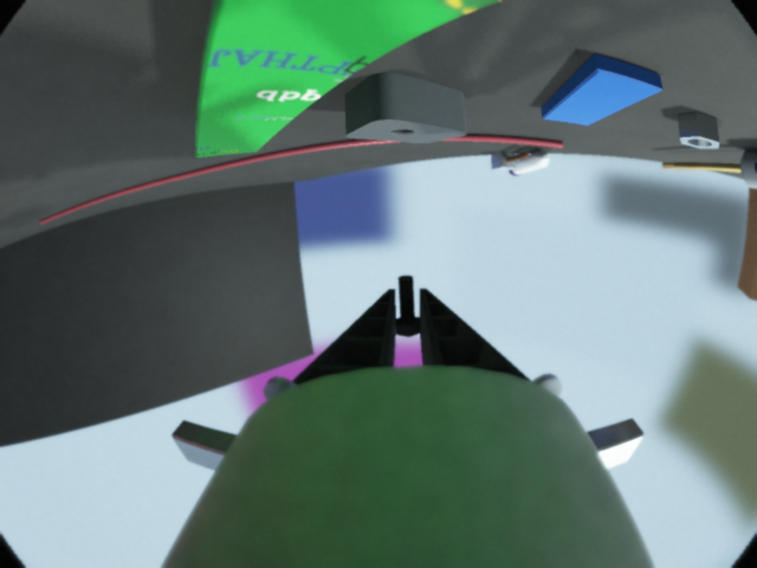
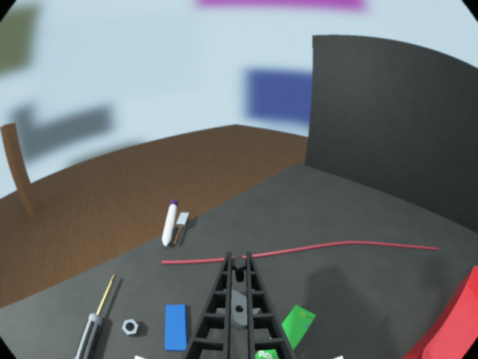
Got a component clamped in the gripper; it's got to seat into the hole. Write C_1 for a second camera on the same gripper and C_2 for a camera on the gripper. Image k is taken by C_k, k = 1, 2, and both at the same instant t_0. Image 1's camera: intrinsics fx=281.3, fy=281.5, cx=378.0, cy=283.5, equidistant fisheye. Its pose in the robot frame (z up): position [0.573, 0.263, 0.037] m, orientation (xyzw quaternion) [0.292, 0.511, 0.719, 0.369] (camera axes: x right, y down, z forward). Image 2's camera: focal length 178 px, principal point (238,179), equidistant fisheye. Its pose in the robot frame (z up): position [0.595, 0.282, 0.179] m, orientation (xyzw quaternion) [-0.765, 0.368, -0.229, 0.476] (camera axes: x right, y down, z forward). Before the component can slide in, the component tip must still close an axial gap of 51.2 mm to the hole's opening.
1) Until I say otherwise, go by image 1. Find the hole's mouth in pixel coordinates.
(401,132)

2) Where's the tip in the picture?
(405,277)

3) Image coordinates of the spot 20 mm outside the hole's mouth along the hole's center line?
(404,190)

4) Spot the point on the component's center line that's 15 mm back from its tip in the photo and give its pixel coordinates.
(407,314)

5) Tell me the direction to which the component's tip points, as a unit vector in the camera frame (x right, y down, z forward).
[-0.08, -0.96, -0.29]

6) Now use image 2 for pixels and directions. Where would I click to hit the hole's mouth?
(239,308)

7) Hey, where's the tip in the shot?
(240,279)

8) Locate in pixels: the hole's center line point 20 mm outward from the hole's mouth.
(239,300)

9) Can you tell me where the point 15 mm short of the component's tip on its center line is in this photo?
(239,267)

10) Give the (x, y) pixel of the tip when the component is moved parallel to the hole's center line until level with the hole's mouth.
(239,306)

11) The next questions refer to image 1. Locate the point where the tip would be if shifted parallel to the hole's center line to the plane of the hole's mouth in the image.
(401,134)

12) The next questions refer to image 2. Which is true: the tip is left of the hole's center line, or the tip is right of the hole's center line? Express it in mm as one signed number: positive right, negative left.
0.1

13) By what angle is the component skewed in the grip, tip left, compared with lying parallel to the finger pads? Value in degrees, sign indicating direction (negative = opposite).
-2.1

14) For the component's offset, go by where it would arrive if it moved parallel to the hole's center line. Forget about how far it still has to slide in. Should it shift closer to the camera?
Yes

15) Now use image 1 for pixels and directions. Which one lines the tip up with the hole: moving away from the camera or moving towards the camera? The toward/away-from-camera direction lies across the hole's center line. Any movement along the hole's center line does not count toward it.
towards
